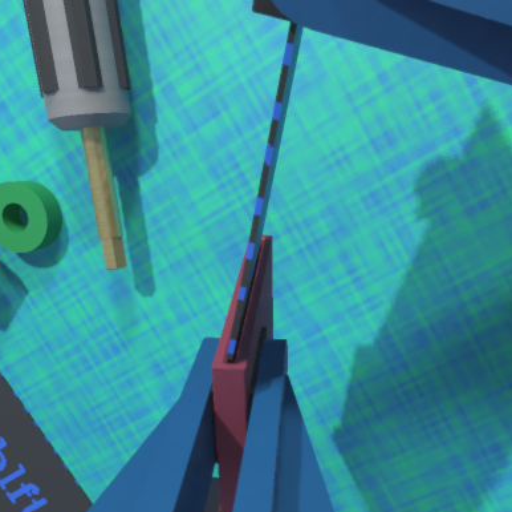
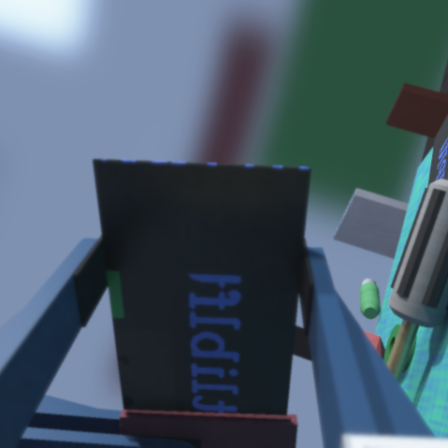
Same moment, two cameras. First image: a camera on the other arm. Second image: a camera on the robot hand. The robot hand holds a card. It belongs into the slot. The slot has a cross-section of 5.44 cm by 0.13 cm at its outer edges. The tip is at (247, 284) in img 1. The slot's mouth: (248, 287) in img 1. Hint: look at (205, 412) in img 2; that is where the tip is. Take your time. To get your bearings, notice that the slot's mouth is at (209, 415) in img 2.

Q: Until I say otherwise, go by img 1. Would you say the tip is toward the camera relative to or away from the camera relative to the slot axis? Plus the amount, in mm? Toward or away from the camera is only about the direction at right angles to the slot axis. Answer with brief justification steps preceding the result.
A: Img 1: tip at (247, 284), slot at (248, 287)
Img 2: tip at (205, 412), slot at (209, 415)
Let g be the gap along the axis, d the offset away from img 1's camera, and s the offset to the right in img 1
s ≈ -0.1 mm
In img 1 it looks 0.7 mm out along the axis: 0.9 g + 0.43 d = 0.7
In img 2 it looks -1.4 mm across the axis (right is positive): 1.0 d + 0.04 s = -1.4
Solving: g = 1.4 mm, d = -1.4 mm
Answer: 1.4 mm toward
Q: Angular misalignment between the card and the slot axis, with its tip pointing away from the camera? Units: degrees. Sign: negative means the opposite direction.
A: +2
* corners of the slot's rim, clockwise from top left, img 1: (257, 239), (263, 239), (235, 358), (226, 358)
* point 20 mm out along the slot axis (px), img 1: (245, 187)
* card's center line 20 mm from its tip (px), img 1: (267, 184)
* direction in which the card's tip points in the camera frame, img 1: [-0.22, 0.85, 0.47]
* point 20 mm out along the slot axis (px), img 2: (211, 362)
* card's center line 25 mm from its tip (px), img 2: (204, 353)
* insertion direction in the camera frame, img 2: [-0.05, 0.97, 0.25]
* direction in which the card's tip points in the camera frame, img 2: [-0.04, 0.90, 0.43]
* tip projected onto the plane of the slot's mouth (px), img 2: (205, 415)
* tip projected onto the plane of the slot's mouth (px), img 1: (248, 291)
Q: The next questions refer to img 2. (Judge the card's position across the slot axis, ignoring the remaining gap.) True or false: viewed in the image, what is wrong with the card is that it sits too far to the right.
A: False
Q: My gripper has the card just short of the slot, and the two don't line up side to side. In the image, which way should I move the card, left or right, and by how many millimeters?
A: Right, 1.4 mm
